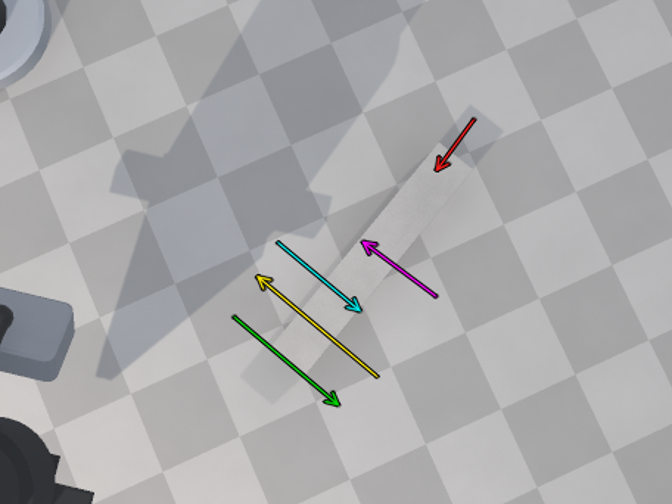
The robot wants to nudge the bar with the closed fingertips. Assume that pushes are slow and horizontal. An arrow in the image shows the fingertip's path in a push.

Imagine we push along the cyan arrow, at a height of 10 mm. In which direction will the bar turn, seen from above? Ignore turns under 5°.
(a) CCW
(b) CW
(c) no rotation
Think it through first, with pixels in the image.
The push goes from (277, 242) to (359, 310).
In the image, it goes mostly right.
The center of mass is at (371, 258).
The push's line passes below the center of mass.
Pushing right, below the center of mass, turns it counterclockwise.
Answer: a
